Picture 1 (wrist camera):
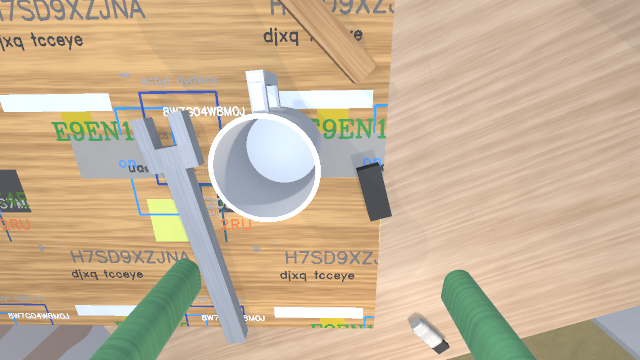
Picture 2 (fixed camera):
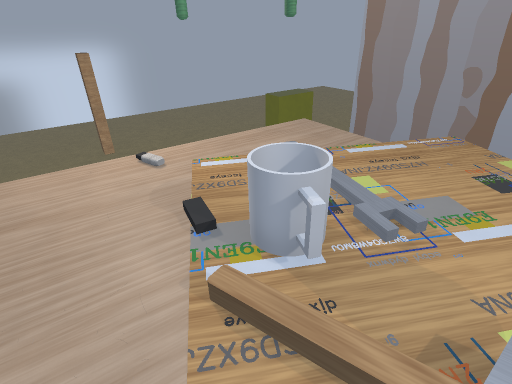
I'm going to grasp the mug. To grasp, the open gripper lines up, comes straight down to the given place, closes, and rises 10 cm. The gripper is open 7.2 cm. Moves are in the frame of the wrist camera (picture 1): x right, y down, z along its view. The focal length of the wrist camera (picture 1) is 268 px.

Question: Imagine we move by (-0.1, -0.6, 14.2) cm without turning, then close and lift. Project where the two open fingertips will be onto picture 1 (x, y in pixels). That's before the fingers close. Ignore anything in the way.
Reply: (275, 206) and (362, 209)

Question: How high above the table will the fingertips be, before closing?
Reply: 6.3 cm

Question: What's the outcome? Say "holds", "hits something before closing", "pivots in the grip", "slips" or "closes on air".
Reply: hits something before closing

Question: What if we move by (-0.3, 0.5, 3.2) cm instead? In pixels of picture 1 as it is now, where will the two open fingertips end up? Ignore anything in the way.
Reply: (229, 259) and (399, 266)

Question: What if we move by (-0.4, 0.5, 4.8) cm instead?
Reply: (237, 249) and (386, 254)
